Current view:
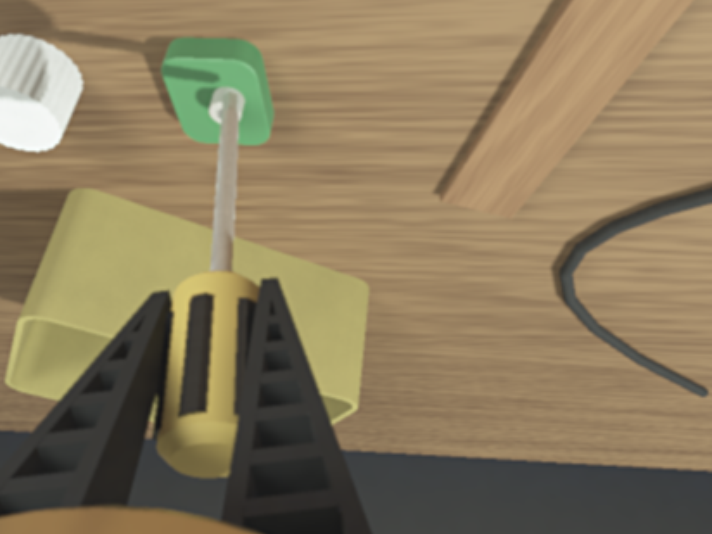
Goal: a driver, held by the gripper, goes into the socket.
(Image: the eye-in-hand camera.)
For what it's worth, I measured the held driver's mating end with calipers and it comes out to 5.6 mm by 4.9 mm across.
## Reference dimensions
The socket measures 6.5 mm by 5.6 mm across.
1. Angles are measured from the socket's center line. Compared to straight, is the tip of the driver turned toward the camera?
No
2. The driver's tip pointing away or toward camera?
away
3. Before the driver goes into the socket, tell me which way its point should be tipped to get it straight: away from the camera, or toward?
Toward
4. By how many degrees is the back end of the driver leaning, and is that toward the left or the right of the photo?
7°, toward the right.
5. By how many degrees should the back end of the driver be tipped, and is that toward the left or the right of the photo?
7°, toward the left.
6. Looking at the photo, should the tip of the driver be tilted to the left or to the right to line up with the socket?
To the right.
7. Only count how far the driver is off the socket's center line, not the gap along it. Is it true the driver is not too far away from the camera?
Yes
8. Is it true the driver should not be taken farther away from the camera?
No
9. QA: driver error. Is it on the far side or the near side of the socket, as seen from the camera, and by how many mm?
Near side, 11.0 mm
